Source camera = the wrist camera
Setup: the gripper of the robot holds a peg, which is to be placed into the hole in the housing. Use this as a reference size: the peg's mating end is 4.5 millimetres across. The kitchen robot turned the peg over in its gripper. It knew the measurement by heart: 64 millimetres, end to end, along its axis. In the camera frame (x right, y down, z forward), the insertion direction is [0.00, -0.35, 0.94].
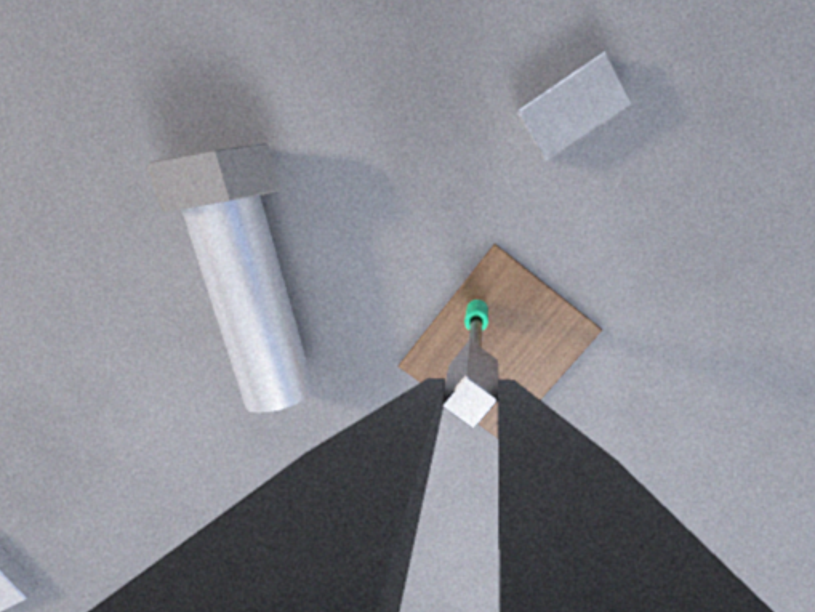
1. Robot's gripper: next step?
It's lined up and straight, so push it straight in.
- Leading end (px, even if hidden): (476, 327)
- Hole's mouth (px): (476, 322)
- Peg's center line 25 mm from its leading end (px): (474, 351)
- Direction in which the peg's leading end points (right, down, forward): [0.00, -0.35, 0.93]
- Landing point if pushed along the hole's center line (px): (476, 322)
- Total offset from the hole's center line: 0 mm
